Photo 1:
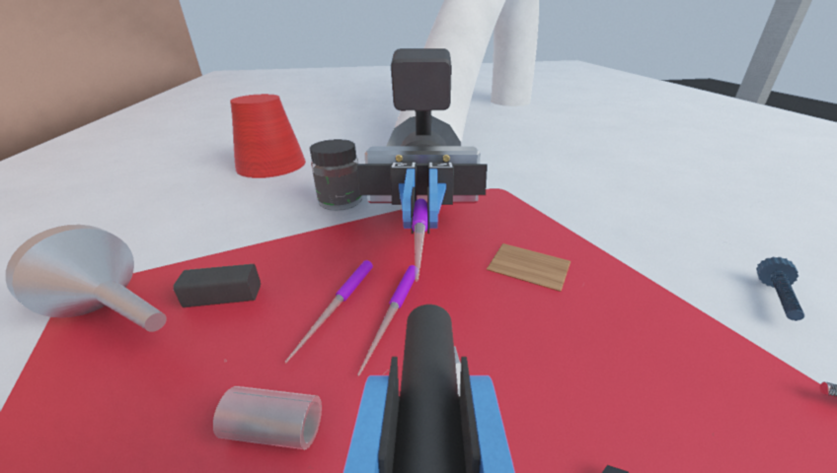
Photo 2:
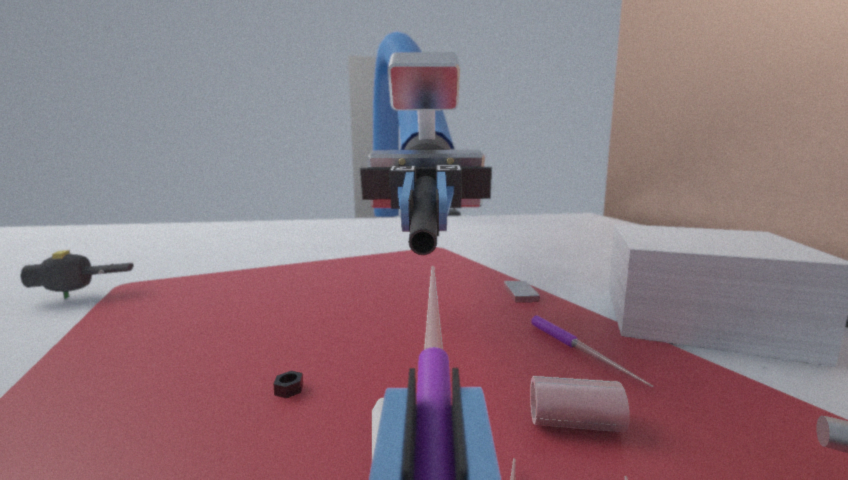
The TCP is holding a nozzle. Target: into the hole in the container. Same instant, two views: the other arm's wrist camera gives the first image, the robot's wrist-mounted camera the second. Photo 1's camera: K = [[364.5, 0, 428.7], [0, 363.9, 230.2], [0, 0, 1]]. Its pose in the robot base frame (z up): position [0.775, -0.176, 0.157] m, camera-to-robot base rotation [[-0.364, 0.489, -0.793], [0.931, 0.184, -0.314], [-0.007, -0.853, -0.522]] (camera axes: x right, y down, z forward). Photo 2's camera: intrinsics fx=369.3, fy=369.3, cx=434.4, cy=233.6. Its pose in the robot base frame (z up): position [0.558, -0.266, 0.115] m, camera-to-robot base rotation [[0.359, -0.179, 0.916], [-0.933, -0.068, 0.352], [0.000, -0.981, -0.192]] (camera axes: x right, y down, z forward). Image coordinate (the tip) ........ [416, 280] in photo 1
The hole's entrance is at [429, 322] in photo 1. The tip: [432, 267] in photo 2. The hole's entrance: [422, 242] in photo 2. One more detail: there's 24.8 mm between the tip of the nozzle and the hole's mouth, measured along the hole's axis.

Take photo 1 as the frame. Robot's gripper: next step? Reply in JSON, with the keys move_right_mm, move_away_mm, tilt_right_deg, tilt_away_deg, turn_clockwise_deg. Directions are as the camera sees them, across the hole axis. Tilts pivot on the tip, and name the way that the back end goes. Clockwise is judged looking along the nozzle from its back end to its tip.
{"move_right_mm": 4.4, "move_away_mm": -0.2, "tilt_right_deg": 0, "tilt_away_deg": 0, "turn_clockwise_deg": 0}
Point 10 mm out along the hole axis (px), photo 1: [429, 303]
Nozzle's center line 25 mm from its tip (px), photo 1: [418, 250]
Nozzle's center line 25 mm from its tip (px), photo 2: [433, 301]
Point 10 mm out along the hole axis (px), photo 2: [422, 251]
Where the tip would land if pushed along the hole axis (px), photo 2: [432, 242]
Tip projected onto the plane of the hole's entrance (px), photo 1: [413, 322]
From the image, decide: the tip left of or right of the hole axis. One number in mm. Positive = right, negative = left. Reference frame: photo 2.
4.4
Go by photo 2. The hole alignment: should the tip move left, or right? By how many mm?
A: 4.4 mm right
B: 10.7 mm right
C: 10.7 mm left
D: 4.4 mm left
D
